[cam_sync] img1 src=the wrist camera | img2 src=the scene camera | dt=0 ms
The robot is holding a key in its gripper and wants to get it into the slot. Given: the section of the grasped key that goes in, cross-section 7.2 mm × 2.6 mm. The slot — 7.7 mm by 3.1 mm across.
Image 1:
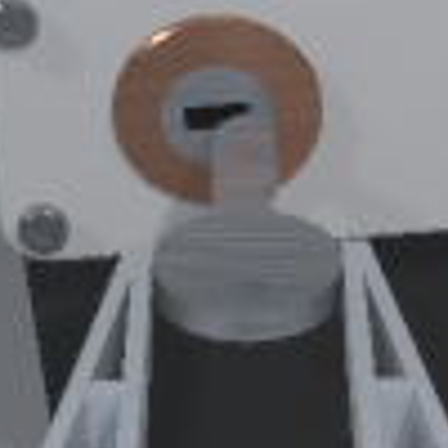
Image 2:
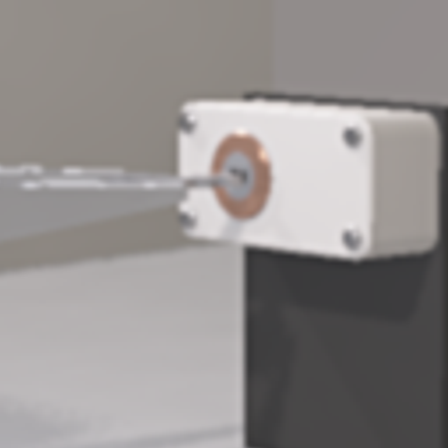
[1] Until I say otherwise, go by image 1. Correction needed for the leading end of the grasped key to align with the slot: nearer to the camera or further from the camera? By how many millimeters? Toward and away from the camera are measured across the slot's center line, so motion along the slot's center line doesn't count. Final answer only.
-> 0 mm

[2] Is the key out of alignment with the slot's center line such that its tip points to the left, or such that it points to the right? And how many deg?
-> 0°

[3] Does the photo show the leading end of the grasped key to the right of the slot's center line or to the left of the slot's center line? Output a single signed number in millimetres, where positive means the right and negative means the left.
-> 3

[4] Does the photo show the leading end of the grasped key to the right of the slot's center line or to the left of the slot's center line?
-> right

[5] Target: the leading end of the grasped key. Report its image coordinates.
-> (245, 125)

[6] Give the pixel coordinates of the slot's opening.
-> (217, 116)

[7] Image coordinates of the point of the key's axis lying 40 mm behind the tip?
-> (247, 315)

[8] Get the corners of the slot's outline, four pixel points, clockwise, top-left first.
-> (183, 107), (248, 102), (251, 125), (185, 131)

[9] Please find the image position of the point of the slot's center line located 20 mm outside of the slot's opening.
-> (216, 203)

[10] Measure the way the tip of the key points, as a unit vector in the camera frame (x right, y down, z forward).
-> [0.00, -0.50, 0.87]

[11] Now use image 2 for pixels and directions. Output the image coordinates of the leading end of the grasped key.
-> (241, 179)

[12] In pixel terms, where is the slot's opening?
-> (238, 175)

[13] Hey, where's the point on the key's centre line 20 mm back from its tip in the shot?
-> (184, 183)

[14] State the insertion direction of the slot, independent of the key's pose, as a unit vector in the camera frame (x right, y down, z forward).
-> [0.61, -0.08, 0.79]

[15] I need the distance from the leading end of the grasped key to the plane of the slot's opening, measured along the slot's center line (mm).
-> 2 mm

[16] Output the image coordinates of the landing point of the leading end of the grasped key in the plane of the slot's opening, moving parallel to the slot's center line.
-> (246, 179)

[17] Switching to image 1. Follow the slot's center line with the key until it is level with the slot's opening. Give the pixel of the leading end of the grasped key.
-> (245, 119)

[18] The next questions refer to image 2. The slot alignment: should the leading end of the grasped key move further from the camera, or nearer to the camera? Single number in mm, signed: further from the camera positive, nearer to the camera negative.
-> 3
